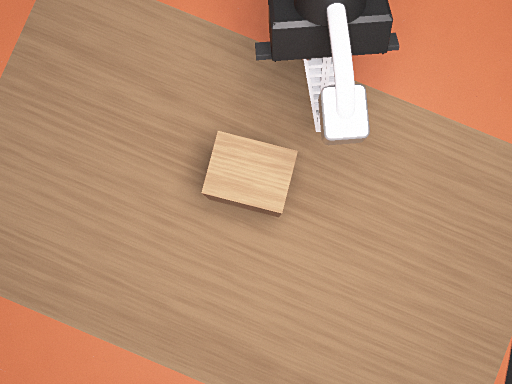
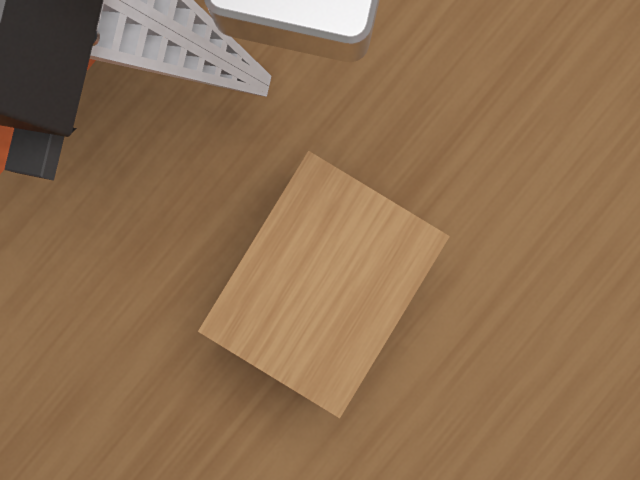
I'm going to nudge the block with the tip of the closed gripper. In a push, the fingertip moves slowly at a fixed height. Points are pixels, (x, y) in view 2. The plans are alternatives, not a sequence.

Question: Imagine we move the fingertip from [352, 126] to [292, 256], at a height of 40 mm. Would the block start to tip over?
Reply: No

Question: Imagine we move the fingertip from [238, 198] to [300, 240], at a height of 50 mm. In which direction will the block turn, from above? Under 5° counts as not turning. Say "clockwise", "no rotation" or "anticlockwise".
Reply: clockwise

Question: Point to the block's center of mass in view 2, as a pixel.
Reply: [323, 283]

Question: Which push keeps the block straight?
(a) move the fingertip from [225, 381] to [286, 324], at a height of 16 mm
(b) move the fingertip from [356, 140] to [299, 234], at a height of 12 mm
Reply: (a)
